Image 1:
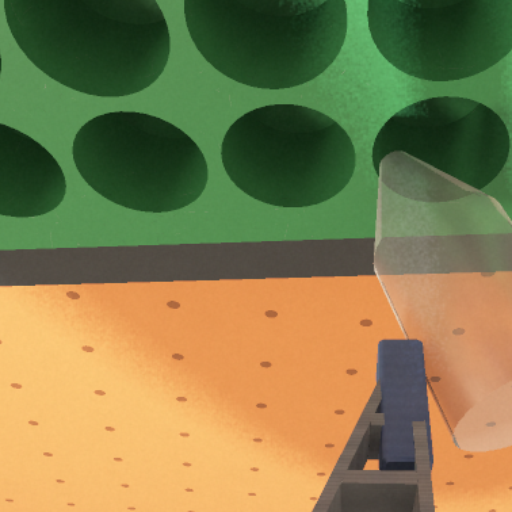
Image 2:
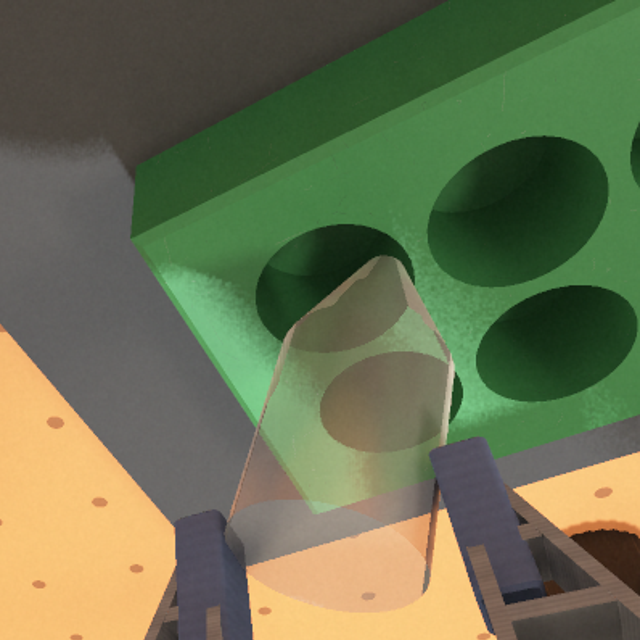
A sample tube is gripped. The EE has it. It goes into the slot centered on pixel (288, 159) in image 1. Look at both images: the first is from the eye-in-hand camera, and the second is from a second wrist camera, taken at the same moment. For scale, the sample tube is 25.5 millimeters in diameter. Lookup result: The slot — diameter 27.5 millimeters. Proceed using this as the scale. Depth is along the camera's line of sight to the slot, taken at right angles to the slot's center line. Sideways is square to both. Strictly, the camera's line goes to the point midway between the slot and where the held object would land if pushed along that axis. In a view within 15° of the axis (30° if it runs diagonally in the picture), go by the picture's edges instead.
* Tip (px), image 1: (394, 163)
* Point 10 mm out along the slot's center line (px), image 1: (285, 193)
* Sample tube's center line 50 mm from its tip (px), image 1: (509, 367)
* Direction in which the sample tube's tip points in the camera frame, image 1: [-0.30, -0.73, 0.61]
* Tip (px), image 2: (384, 270)
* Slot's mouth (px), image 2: (515, 217)
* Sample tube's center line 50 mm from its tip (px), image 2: (332, 512)
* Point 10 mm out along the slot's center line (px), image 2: (536, 250)
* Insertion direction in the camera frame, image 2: [0.05, -0.67, 0.74]
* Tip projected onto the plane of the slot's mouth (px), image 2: (383, 266)
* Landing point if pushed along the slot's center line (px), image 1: (394, 159)

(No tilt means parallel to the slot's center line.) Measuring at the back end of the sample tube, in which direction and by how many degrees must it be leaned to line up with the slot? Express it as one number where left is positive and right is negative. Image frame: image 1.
+18.7°

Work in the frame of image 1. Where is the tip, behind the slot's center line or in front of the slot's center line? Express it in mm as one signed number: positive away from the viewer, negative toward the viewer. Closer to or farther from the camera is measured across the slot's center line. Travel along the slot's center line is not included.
-0.6

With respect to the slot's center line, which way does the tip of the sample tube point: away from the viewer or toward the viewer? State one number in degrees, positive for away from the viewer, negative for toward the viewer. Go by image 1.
-0.3

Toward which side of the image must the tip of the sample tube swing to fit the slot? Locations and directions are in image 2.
Left

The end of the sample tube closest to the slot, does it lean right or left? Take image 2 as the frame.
It leans right.
